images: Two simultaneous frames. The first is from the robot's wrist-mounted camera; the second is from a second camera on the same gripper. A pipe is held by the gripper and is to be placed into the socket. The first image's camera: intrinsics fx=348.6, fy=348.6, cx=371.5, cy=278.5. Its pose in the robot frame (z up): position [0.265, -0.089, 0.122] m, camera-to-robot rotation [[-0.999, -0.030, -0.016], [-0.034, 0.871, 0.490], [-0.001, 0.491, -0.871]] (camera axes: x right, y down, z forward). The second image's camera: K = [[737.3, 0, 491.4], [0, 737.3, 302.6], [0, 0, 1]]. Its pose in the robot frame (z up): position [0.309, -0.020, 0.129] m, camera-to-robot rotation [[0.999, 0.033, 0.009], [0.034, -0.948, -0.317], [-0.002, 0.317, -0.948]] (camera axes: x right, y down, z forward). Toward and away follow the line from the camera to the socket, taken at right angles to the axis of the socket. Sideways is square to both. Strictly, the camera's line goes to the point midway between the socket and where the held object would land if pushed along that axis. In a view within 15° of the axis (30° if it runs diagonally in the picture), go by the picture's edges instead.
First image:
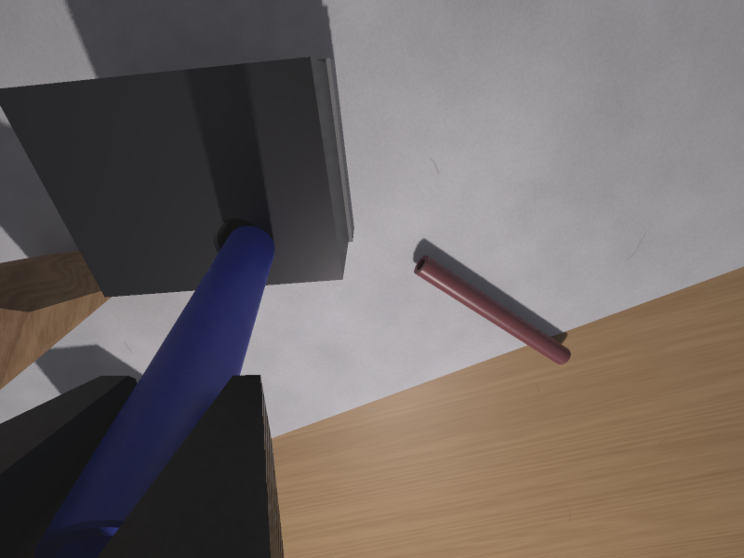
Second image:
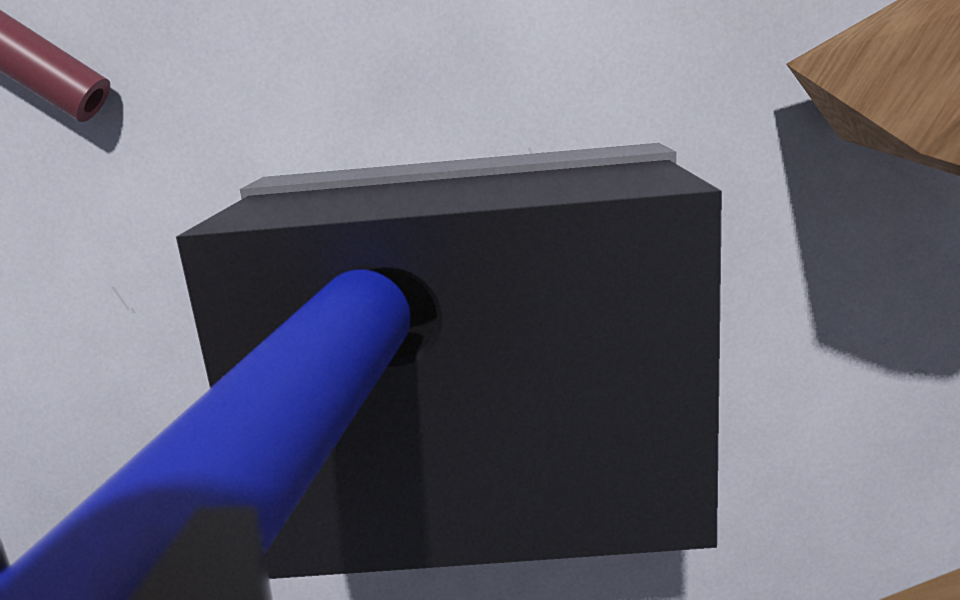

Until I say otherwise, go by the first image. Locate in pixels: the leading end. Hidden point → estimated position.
(251, 247)
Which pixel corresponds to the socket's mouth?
(240, 243)
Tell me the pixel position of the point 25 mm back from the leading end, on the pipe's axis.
(228, 300)
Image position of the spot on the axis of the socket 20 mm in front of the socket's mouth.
(207, 282)
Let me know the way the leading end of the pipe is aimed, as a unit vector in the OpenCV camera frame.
[-0.13, -0.48, 0.87]
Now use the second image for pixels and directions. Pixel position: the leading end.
(364, 314)
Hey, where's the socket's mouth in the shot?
(389, 318)
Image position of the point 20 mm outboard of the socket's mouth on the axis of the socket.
(362, 384)
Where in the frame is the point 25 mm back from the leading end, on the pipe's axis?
(287, 405)
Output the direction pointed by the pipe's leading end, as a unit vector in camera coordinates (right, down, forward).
[0.13, -0.32, 0.94]
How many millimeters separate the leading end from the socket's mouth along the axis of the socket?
0.9 mm
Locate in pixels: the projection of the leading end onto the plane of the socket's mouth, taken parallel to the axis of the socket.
(365, 312)
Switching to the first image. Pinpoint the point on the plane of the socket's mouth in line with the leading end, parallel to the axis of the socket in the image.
(252, 246)
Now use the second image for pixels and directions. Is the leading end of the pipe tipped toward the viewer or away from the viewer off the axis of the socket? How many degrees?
3.6° toward
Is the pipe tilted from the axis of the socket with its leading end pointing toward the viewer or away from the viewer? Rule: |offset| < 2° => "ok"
toward
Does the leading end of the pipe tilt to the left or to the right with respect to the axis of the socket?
right
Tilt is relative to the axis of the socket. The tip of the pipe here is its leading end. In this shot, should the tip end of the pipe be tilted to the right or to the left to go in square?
It should be tilted to the left.
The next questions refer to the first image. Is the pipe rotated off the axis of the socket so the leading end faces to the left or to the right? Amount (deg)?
5.0° left
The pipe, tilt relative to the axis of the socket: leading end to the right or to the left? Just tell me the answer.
left
